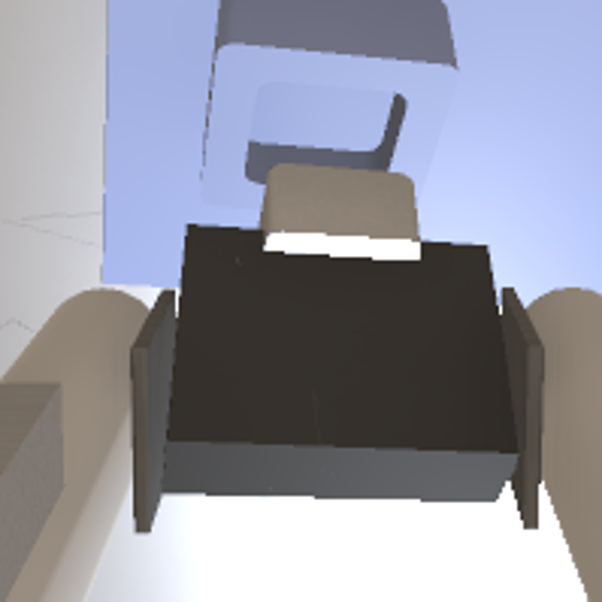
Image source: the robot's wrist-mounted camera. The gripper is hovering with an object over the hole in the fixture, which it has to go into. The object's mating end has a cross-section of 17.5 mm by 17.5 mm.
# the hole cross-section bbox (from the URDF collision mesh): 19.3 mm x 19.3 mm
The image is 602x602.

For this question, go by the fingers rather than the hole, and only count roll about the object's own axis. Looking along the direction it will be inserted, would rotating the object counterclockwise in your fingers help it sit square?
Yes
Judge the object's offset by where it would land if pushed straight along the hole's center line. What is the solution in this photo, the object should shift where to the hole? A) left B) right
A
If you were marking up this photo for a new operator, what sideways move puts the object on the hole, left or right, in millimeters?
Left, 0.6 mm
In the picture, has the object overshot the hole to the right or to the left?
It has overshot to the right.
